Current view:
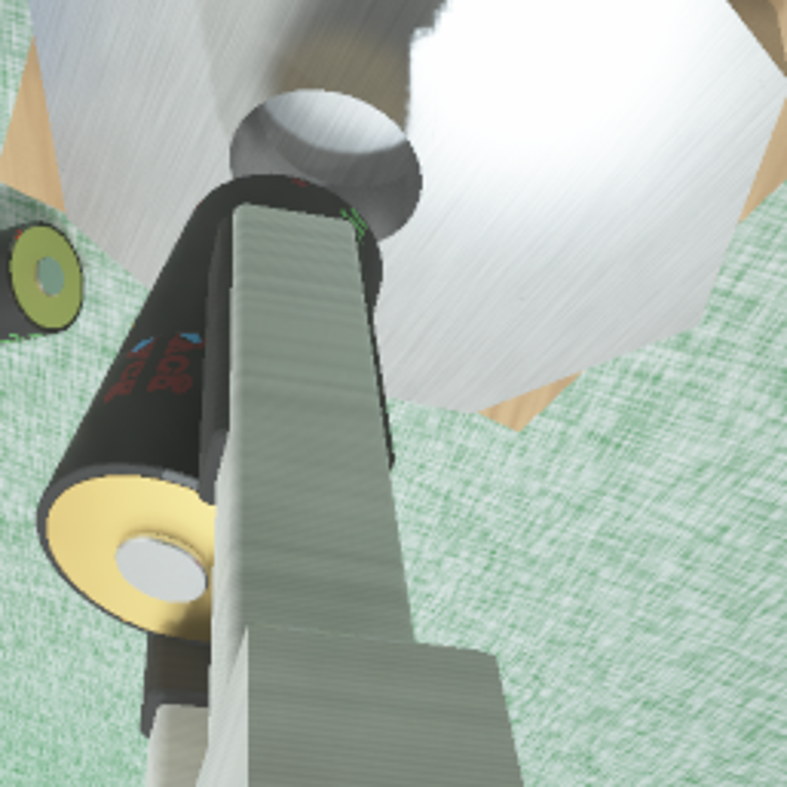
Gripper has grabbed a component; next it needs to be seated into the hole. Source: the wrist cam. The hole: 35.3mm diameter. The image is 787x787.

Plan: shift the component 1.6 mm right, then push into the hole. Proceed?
No. Tilt the component's tail end 4.9° away from the camera, pivoting on its tip. Then make that move, and slide it straight in.
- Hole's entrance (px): (323, 174)
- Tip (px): (282, 259)
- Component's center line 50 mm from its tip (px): (191, 492)
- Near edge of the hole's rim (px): (352, 97)
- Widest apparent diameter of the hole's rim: 197 px
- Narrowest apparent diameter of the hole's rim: 153 px
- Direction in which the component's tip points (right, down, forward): [0.26, -0.58, 0.77]
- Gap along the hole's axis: 24.3 mm
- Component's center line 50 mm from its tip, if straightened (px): (187, 511)
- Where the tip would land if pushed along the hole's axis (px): (315, 170)
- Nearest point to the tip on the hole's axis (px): (291, 263)
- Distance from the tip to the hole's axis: 1.6 mm
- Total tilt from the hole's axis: 5.0°
